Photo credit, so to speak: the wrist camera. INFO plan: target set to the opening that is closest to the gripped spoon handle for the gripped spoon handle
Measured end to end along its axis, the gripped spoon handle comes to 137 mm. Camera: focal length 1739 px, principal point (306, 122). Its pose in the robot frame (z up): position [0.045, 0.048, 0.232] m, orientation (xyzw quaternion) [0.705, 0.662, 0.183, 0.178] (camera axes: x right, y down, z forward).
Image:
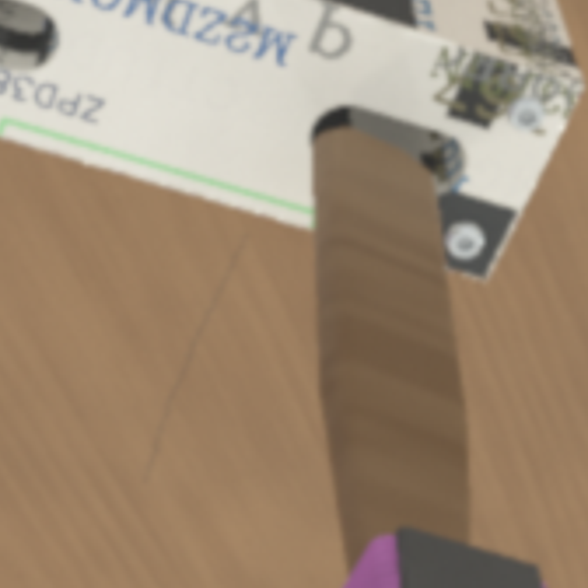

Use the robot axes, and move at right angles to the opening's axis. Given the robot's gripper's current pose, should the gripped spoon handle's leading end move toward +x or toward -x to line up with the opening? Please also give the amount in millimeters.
+x, 0.9 mm
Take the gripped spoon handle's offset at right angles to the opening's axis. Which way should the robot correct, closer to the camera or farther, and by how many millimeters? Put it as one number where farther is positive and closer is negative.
+1.0 mm
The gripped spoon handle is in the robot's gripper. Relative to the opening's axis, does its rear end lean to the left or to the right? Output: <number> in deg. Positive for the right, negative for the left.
-1
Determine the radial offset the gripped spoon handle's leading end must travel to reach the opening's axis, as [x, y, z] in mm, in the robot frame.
[0.9, 2.2, 0.0]
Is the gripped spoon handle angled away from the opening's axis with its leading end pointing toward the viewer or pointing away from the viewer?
Toward
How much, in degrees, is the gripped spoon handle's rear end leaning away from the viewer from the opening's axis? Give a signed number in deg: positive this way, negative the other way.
3
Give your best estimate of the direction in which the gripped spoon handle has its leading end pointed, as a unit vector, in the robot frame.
[-0.05, 0.01, -1.00]
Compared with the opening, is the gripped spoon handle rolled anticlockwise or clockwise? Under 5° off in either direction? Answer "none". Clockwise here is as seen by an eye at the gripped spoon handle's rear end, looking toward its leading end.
Clockwise
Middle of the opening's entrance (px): (388, 150)
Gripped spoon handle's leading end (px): (371, 148)
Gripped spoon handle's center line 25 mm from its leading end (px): (382, 272)
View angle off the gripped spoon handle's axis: 34°
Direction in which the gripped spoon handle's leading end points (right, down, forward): [-0.02, -0.54, 0.84]
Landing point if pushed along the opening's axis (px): (371, 145)
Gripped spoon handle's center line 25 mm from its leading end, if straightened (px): (383, 262)
